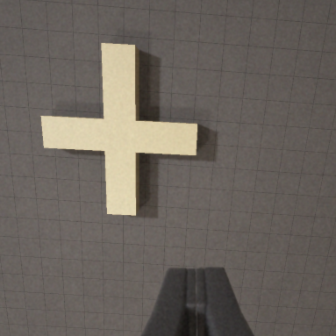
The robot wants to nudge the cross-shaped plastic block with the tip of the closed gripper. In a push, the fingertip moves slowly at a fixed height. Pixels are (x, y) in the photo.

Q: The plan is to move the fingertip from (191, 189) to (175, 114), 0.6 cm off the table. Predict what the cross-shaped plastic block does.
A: It slides, and turns counterclockwise by about 30° (seen from above).

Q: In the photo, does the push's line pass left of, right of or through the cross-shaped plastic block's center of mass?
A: Right of it

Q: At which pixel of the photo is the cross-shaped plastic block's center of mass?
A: (122, 135)
